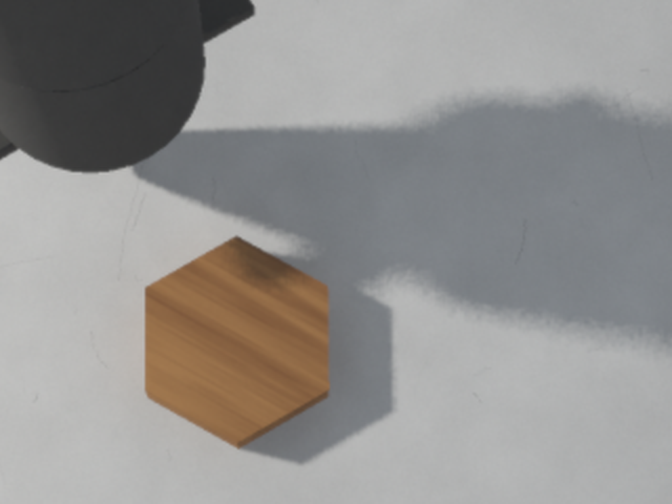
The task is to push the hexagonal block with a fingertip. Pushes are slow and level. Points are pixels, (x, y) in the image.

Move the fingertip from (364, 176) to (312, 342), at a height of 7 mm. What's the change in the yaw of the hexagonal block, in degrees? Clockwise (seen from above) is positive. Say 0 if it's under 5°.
31
